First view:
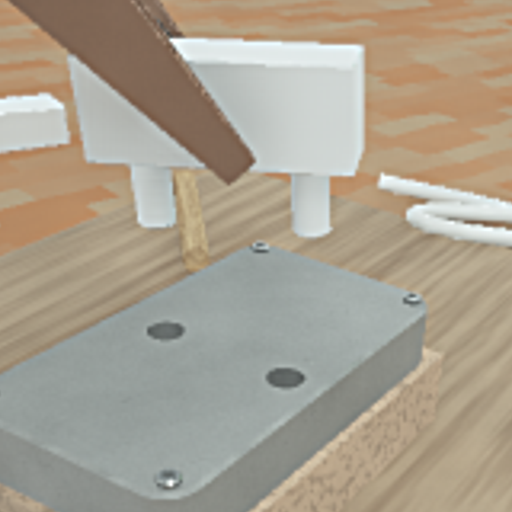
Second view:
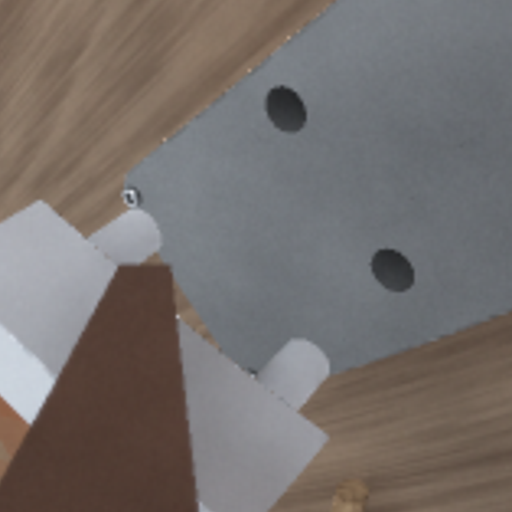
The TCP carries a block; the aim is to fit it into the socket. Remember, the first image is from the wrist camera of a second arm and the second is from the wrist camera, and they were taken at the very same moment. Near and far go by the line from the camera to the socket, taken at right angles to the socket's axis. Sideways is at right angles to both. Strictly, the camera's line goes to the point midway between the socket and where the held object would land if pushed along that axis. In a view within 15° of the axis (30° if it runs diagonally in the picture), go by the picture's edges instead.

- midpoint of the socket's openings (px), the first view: (224, 353)
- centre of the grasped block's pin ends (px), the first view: (234, 227)
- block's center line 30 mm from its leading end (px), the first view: (222, 87)
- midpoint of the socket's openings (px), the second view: (339, 190)
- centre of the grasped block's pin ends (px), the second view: (223, 292)
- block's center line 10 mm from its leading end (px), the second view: (186, 325)
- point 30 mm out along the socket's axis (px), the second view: (236, 270)
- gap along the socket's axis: 28.3 mm
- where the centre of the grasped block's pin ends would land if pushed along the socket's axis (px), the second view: (319, 218)
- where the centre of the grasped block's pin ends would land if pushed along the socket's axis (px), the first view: (236, 337)
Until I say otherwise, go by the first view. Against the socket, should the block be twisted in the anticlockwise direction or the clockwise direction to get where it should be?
clockwise
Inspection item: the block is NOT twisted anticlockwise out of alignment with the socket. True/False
False
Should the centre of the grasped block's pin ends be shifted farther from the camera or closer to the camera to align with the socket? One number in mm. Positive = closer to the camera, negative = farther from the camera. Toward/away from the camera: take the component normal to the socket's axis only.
8.0
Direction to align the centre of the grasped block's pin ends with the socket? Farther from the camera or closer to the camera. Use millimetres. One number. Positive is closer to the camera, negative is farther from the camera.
8.0
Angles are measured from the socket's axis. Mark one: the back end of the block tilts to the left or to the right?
left
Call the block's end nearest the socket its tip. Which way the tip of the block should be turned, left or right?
It should be turned to the left.
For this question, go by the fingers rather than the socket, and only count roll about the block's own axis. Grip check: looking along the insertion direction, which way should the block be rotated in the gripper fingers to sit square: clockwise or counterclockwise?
Counterclockwise
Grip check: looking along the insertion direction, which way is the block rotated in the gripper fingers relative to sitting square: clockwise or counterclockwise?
Clockwise
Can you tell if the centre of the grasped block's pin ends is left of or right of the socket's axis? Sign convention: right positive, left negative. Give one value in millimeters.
3.1
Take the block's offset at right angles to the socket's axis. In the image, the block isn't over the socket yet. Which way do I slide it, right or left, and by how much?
Left, 3.1 mm
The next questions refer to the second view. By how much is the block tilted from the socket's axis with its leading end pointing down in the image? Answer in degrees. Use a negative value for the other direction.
-3
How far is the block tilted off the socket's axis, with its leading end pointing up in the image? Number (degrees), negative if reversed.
3
